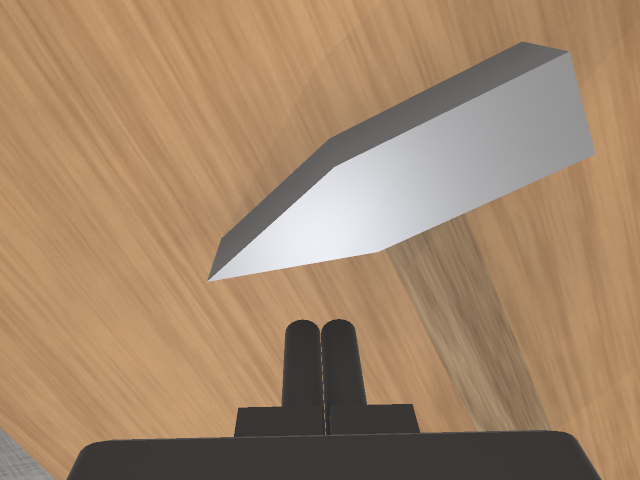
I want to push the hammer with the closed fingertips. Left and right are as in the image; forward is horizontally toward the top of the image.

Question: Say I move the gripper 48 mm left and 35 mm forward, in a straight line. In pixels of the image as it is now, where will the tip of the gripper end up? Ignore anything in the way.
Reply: (173, 249)

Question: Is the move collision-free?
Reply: No.
